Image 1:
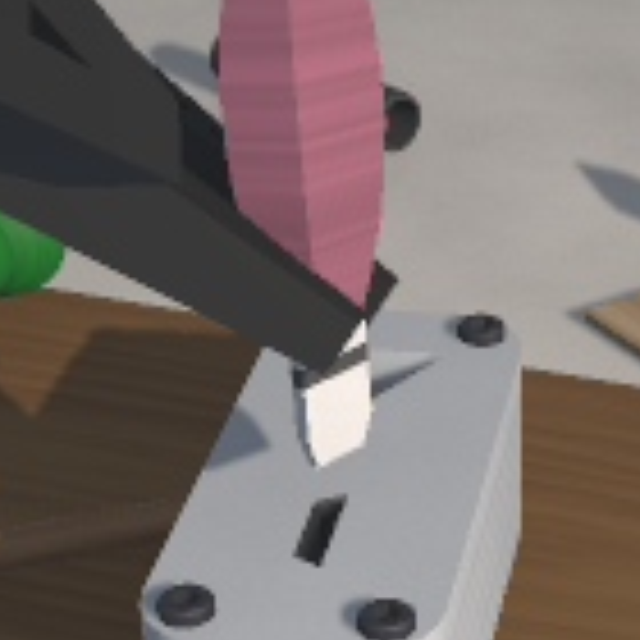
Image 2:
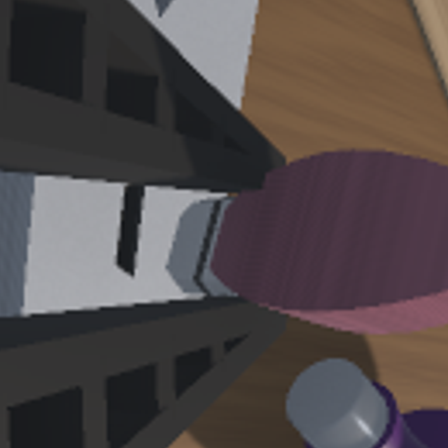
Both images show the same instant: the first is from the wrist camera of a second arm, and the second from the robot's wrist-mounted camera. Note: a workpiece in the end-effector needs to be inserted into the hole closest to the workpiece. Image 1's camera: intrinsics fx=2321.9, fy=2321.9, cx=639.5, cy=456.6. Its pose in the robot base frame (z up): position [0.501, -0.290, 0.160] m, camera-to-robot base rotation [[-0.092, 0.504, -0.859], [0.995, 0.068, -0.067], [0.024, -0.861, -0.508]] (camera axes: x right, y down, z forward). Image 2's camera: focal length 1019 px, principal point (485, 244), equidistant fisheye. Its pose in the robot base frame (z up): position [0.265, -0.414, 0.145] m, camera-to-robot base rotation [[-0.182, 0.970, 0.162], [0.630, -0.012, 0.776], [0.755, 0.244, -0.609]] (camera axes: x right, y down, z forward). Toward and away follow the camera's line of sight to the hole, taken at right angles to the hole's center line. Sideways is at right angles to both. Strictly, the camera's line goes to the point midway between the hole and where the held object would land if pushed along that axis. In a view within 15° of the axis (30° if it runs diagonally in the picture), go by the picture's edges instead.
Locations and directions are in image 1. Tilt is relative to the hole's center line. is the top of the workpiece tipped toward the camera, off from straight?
no

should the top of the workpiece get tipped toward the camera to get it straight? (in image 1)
yes

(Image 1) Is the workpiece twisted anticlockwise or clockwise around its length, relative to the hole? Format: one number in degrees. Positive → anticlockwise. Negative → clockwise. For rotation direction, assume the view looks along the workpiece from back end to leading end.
-17.7

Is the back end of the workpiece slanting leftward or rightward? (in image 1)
It slants leftward.

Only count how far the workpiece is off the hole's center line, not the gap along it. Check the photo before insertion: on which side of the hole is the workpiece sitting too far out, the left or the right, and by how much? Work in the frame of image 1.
The right, 2.0 mm
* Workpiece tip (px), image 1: (334, 455)
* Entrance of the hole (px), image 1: (319, 528)
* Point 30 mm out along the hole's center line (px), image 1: (305, 278)
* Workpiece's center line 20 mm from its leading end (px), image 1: (318, 269)
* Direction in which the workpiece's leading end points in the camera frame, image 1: [0.05, 0.96, 0.28]
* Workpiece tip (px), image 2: (178, 242)
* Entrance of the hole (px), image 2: (129, 226)
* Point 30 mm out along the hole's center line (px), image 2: (258, 285)
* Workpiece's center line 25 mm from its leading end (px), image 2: (282, 242)
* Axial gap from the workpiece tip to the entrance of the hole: 9.4 mm
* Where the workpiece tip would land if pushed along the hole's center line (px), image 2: (142, 226)
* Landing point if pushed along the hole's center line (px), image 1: (338, 530)
